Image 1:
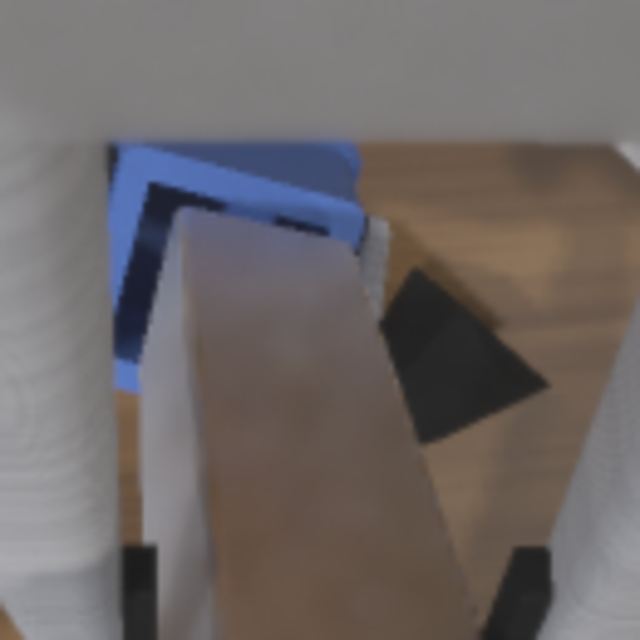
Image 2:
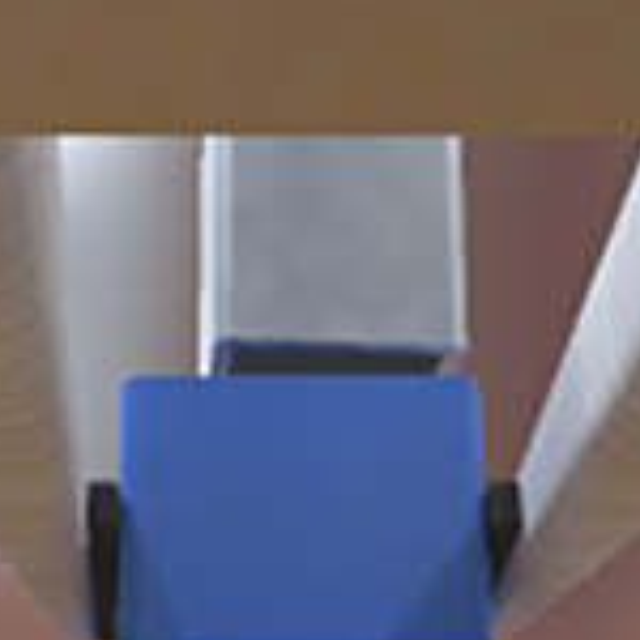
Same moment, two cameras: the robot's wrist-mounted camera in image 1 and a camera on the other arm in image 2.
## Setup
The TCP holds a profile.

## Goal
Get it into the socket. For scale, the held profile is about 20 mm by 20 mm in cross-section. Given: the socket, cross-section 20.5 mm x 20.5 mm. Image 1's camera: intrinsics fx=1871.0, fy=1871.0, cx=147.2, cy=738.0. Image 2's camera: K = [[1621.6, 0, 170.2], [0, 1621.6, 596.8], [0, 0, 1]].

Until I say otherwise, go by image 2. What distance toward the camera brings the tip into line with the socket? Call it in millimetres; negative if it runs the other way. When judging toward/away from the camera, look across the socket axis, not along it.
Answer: 0
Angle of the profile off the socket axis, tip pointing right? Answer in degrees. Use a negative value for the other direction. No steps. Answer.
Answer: -1
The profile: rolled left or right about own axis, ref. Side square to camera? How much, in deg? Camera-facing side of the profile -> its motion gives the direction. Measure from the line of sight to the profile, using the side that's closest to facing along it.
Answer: Right, 8°
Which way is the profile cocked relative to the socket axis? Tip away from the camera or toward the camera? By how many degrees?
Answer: 0°
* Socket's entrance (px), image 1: x=214, y=293
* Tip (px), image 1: x=244, y=312
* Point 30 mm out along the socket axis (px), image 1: x=220, y=395
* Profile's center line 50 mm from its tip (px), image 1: x=276, y=507
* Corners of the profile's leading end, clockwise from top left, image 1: x=176, y=204, x=357, y=244, x=308, y=414, x=136, y=378
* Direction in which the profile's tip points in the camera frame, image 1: [-0.01, -0.53, 0.85]
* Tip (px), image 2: x=325, y=389
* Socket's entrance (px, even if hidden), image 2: x=287, y=437
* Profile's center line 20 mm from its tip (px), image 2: x=324, y=173
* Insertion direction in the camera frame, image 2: [0.00, 0.97, -0.24]
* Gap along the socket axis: 4 mm
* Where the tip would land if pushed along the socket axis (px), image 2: x=326, y=437
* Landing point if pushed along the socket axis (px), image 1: x=243, y=299
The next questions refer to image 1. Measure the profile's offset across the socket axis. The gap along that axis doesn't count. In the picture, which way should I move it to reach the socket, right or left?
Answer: left
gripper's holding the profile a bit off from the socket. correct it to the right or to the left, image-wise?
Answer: to the left
